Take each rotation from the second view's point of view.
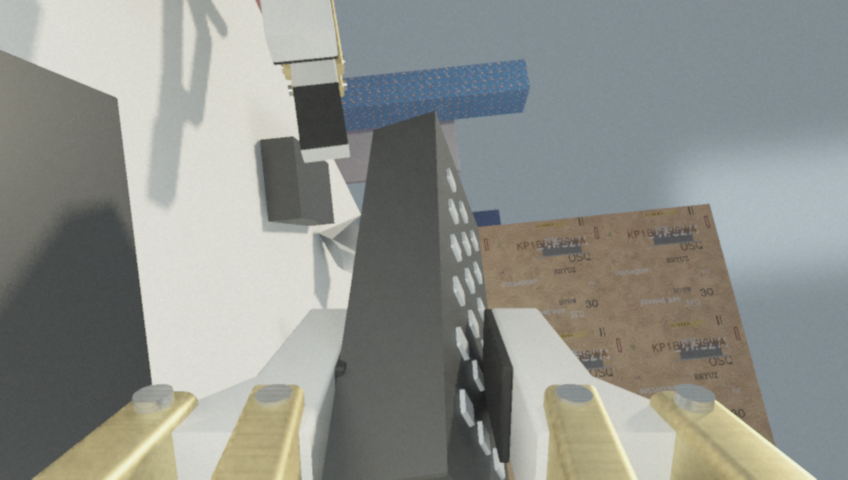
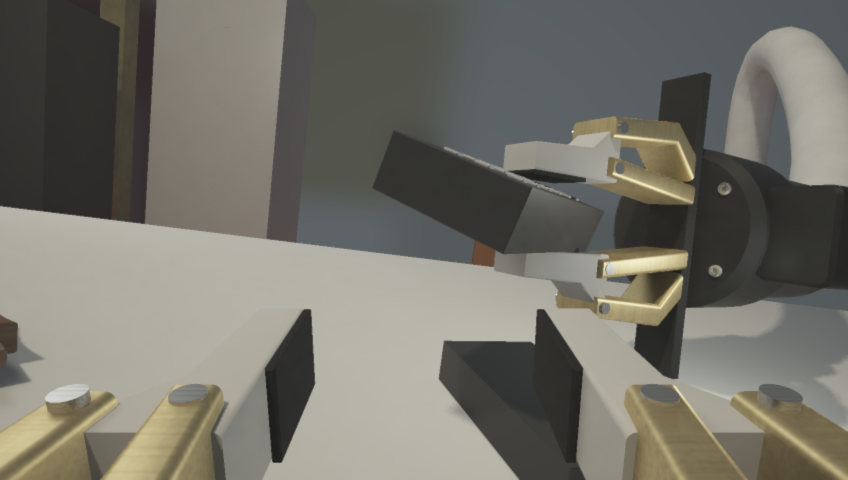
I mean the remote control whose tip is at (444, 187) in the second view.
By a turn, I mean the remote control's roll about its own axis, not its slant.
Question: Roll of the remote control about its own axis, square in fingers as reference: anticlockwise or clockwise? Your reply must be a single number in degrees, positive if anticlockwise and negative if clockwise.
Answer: -19
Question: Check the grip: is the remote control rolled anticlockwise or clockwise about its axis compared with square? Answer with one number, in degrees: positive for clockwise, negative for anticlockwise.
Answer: 19
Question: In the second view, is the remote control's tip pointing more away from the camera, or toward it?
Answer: Toward
